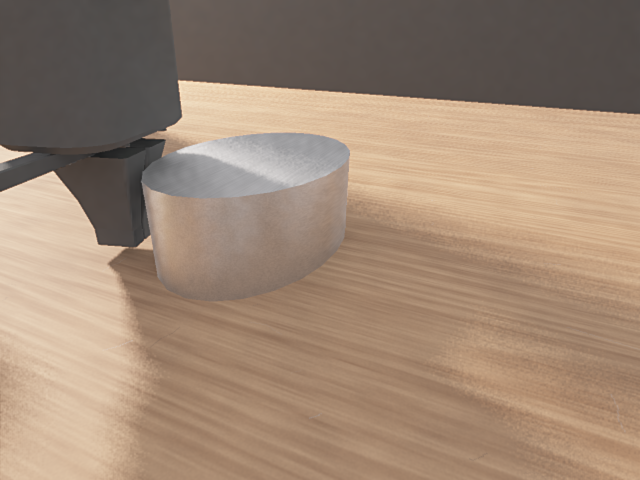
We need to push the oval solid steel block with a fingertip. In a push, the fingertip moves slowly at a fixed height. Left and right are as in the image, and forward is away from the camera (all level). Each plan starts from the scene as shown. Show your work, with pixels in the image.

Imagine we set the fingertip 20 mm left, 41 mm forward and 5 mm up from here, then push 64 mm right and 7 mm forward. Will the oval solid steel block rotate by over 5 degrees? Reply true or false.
Center of mass: (260, 197)
Path: (120, 199) to (233, 198)
Looking along the push, its line passes 30 mm left of the center of mass.
Pushing on the left turns it clockwise.
Answer: true

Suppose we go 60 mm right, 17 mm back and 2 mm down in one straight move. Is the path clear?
Path of the gripper's tip: (126, 238) to (241, 262)
Height above the table: 6 mm to 4 mm
After 1 mm, a finger hits the oval solid steel block at (163, 157).
Answer: No

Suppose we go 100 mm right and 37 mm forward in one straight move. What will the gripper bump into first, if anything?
Path of the gripper's tip: (126, 238) to (327, 215)
Height above the table: 6 mm to 6 mm
After 1 mm, a finger hits the oval solid steel block at (163, 156).
Answer: The oval solid steel block

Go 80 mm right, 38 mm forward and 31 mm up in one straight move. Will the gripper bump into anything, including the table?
Path of the gripper's tip: (126, 238) to (293, 162)
Height above the table: 6 mm to 37 mm
After 1 mm, a finger hits the oval solid steel block at (163, 156).
Answer: Yes.
